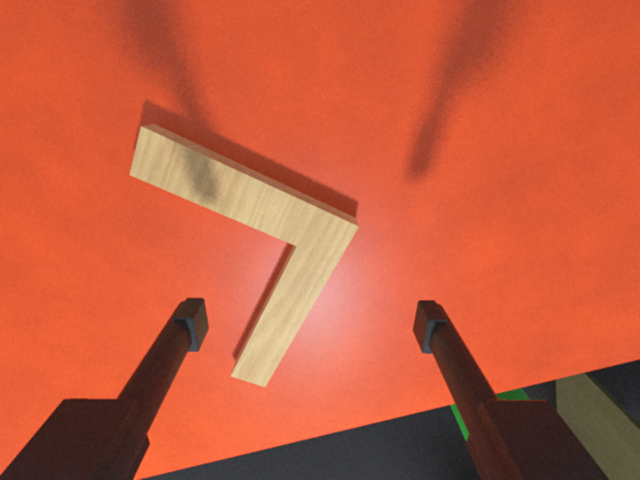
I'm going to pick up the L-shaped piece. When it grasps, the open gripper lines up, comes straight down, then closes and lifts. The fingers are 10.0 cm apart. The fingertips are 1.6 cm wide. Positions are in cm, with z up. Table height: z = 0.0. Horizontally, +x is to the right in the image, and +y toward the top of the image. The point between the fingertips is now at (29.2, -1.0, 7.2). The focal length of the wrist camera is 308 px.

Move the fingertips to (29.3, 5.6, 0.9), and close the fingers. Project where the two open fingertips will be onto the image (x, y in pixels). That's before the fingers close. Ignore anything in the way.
(225, 150) and (399, 153)

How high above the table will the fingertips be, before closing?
0.9 cm

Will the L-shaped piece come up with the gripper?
No

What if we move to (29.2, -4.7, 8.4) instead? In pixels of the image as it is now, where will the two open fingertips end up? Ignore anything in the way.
(210, 390) and (412, 390)

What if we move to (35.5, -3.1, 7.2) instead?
(337, 345) and (530, 347)
